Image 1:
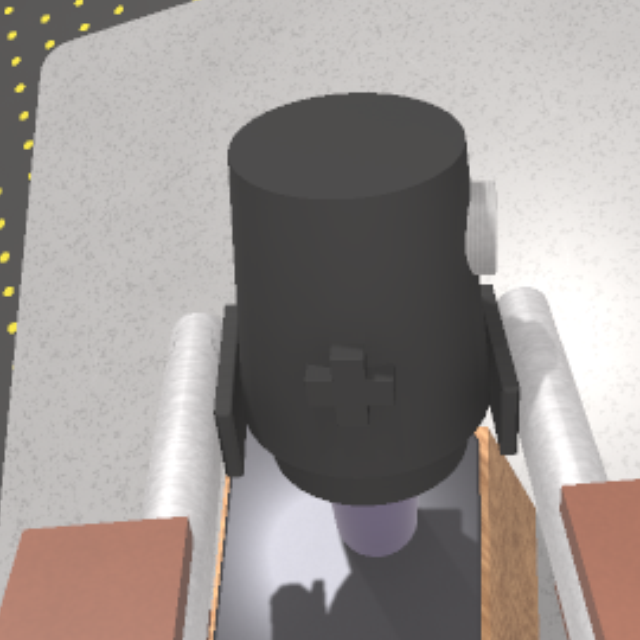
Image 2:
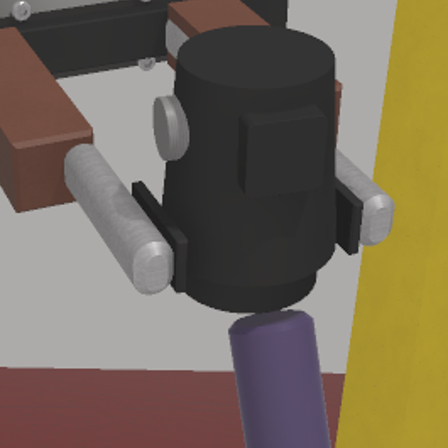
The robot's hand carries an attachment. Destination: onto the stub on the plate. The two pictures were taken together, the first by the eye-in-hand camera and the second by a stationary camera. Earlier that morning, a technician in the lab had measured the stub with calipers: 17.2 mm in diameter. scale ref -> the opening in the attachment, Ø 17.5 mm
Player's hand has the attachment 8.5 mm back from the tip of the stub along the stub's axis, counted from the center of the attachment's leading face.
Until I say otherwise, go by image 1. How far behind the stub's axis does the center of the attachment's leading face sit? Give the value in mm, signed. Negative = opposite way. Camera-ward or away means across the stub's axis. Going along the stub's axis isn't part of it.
-8

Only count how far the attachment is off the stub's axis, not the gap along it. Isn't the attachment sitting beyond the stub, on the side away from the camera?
No

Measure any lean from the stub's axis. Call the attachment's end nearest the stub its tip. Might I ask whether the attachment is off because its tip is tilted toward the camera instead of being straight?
Yes

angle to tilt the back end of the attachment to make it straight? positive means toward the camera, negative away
+27°

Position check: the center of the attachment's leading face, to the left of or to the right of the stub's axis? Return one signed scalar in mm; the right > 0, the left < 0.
0

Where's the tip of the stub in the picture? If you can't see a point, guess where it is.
(364, 409)

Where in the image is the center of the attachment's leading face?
(370, 436)

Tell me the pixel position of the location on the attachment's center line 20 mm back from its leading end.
(361, 327)

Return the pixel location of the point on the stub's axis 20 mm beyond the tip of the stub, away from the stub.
(358, 354)

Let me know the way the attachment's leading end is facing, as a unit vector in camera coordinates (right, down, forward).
[0.05, 0.79, 0.61]

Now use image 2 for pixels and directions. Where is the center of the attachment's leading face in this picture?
(245, 273)

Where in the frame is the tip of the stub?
(269, 318)

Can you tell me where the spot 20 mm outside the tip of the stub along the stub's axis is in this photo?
(255, 219)

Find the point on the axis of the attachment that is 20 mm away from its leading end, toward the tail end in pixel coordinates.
(249, 188)

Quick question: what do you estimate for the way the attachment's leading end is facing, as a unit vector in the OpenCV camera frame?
[0.01, 0.81, 0.58]

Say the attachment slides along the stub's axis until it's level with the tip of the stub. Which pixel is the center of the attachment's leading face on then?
(250, 314)

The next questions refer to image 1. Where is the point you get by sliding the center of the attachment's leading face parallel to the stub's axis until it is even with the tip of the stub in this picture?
(372, 456)

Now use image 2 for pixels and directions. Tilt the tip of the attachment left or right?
Right

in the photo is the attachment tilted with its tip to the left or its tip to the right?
left
